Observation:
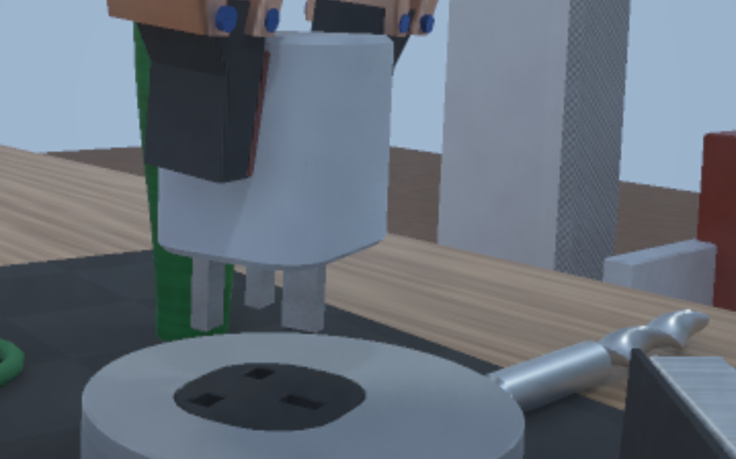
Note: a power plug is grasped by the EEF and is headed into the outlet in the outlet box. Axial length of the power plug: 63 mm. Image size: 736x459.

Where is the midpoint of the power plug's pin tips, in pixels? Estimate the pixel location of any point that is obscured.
x=271, y=323
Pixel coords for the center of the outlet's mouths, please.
x=270, y=393
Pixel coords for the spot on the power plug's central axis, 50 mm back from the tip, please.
x=279, y=92
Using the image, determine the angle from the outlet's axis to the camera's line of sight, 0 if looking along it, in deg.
71 deg
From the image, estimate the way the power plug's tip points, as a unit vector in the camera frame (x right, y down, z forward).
[-0.03, 1.00, 0.09]
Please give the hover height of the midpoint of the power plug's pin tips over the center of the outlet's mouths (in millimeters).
15.6 mm
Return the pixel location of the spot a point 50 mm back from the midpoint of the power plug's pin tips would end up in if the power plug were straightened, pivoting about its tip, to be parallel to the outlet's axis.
x=280, y=92
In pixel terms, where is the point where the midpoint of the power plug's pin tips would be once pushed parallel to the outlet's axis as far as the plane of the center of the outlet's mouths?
x=269, y=394
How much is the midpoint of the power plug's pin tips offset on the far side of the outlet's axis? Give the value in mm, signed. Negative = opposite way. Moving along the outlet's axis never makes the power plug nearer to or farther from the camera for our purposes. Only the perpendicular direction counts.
-0.2
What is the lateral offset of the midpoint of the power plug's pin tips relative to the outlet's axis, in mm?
0.4 mm
